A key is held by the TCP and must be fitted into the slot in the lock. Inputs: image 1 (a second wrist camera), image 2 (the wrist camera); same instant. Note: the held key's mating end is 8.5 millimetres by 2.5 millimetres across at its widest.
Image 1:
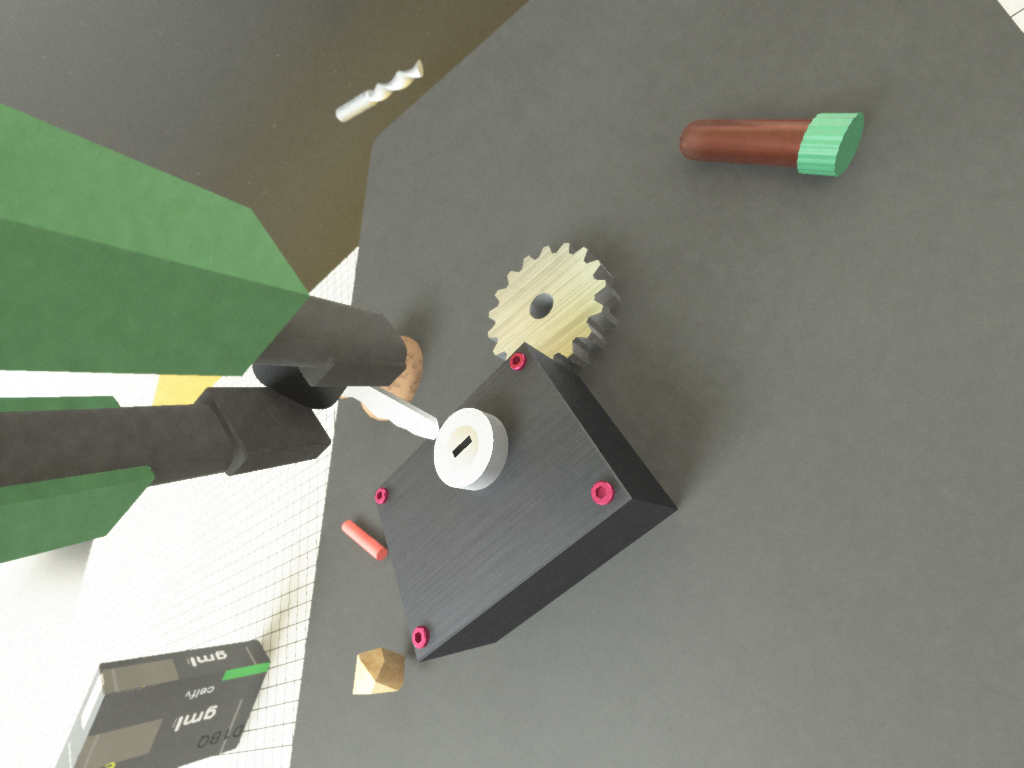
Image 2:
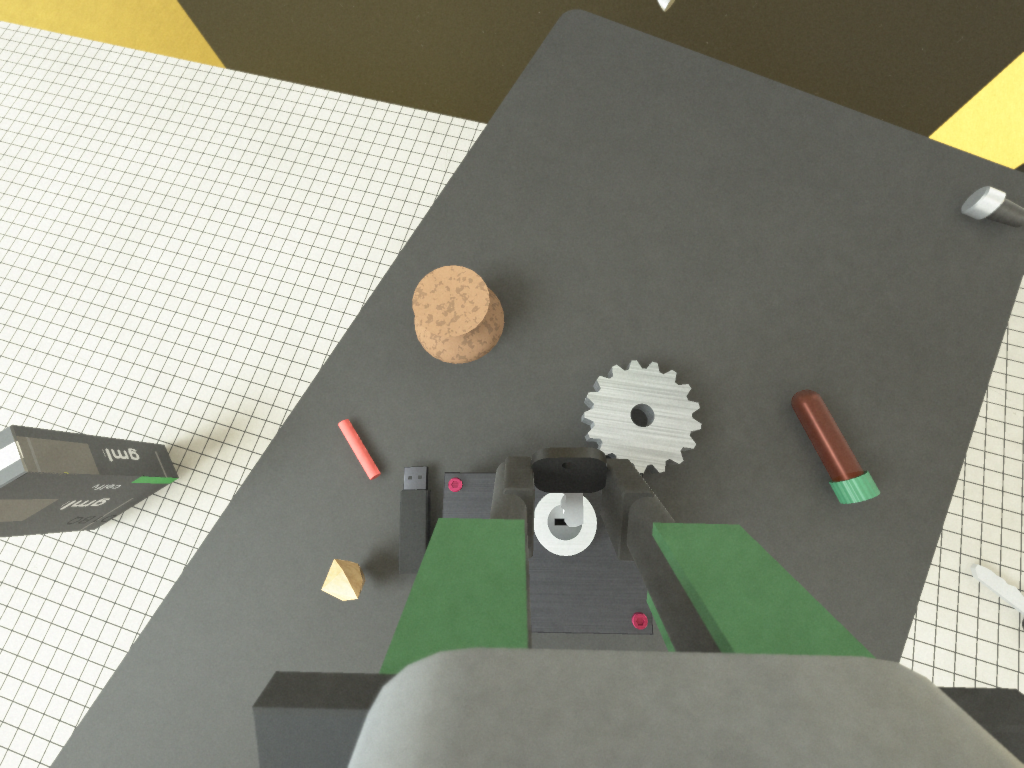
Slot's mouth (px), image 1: (462, 446)
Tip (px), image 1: (436, 434)
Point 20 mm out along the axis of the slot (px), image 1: (415, 434)
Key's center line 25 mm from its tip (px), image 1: (361, 393)
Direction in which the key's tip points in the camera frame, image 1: [0.77, 0.50, 0.39]
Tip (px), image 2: (572, 523)
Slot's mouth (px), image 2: (564, 522)
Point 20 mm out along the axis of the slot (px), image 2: (568, 525)
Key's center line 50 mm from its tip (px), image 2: (568, 456)
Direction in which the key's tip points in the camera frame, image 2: [0.12, 0.64, 0.75]
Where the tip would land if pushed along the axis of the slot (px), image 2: (569, 521)
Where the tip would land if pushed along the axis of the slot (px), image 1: (465, 442)
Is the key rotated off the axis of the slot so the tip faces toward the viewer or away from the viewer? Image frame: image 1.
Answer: Toward
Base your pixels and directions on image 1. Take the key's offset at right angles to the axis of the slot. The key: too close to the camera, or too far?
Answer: Too close
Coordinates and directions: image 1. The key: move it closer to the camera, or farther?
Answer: Farther
